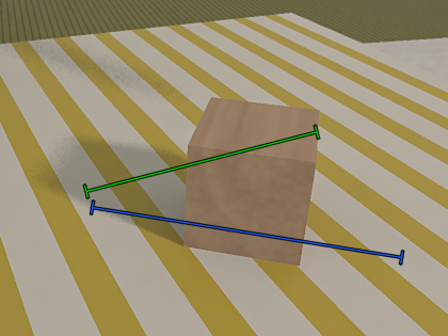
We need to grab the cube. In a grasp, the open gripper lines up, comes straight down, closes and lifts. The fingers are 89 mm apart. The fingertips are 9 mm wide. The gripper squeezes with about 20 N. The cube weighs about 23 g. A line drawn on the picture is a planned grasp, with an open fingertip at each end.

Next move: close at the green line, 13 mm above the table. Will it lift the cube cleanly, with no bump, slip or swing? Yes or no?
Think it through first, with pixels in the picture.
Open fingertips: [86, 191] and [316, 132]
Way in: clear.
The fingers overlap it by 21 mm from their tips.
They meet a corner or a slope.
That's too steep for friction to hold.
Answer: No
